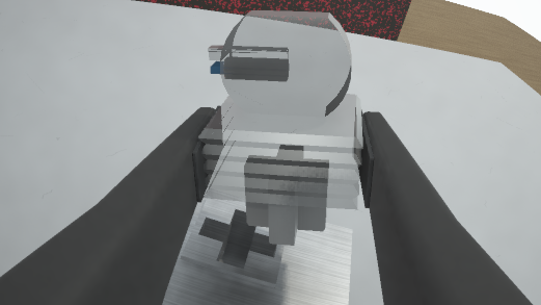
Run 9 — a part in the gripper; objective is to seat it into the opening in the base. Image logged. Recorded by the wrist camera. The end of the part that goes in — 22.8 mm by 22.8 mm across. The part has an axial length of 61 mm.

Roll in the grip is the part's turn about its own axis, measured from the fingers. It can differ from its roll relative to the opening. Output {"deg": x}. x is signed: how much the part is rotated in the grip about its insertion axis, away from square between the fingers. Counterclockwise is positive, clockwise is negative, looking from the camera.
{"deg": -4.3}

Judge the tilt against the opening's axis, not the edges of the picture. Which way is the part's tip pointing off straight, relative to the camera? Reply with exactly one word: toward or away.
toward

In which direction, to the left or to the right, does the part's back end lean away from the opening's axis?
Left

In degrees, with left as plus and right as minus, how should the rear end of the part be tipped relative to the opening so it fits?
-15.0°

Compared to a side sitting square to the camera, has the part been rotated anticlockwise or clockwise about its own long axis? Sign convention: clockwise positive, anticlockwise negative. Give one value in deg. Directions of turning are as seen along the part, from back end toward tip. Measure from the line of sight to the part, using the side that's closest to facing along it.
7.4
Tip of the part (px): [287, 222]
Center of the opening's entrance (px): [239, 237]
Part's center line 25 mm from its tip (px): [287, 146]
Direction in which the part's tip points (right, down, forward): [-0.02, 0.93, 0.36]
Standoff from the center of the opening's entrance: 0.011 m
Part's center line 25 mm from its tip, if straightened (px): [310, 155]
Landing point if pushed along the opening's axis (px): [278, 246]
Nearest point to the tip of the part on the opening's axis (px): [245, 211]
